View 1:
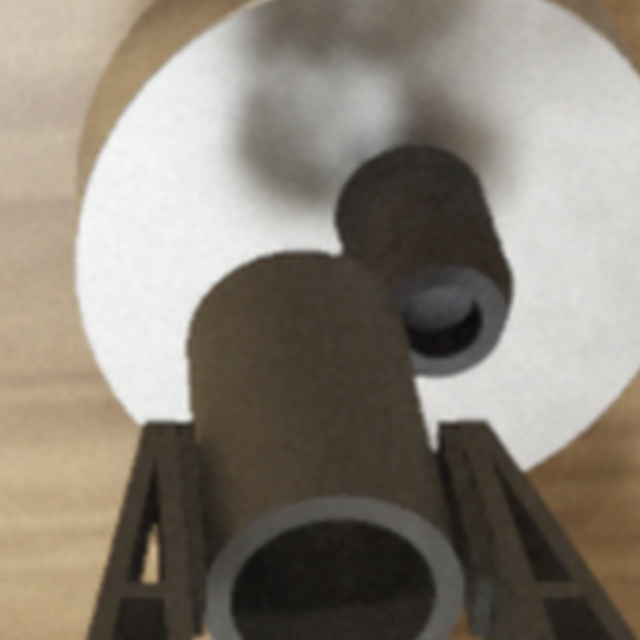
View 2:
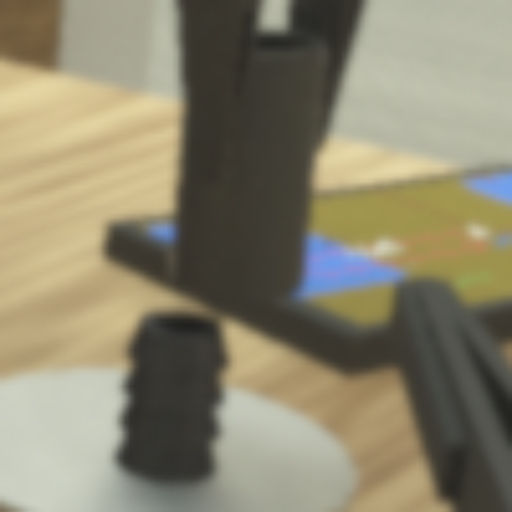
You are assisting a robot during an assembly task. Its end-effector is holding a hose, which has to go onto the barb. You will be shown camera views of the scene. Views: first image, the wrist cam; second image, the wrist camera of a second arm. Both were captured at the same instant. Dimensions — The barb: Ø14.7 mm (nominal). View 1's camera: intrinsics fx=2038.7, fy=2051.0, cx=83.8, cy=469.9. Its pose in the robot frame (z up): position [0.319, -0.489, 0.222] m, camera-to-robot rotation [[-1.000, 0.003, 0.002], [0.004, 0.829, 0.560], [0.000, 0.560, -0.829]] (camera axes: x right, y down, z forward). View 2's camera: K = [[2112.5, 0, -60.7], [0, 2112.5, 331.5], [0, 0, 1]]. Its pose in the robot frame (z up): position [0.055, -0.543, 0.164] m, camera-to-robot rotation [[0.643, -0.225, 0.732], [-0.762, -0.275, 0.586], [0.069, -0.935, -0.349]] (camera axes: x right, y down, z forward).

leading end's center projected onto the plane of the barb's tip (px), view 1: (290, 323)
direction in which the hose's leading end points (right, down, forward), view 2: [-0.04, 0.95, 0.32]
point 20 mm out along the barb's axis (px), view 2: (197, 182)
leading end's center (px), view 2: (236, 281)
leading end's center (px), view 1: (294, 342)
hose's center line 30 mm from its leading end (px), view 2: (254, 71)

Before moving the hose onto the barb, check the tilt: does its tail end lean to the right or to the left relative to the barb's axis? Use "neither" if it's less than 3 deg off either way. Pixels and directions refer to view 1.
neither
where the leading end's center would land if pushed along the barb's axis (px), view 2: (233, 302)
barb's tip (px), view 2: (181, 323)
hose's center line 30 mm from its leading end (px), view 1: (327, 562)
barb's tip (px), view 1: (441, 323)

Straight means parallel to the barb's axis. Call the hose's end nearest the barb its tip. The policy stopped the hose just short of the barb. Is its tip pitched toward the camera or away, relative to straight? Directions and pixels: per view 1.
Its tip is pitched toward the camera.

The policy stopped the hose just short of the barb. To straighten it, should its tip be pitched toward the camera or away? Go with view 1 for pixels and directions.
Its tip should be pitched away from the camera.

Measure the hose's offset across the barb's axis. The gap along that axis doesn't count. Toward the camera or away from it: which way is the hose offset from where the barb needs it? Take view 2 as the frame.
Away

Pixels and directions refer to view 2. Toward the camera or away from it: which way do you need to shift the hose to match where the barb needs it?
Toward
